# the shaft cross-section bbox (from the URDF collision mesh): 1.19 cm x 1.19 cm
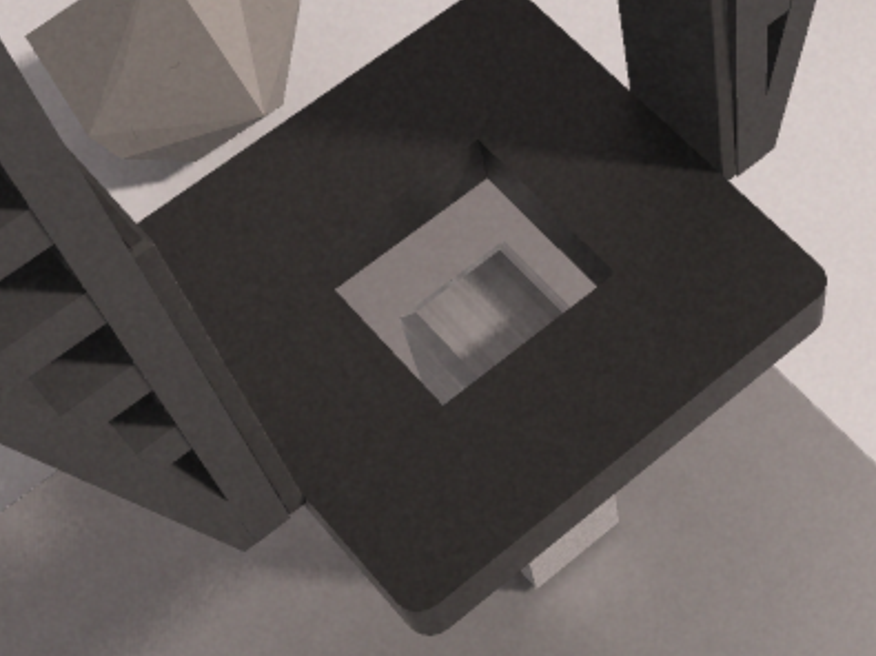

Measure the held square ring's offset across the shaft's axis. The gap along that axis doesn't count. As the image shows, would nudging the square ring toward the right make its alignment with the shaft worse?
No
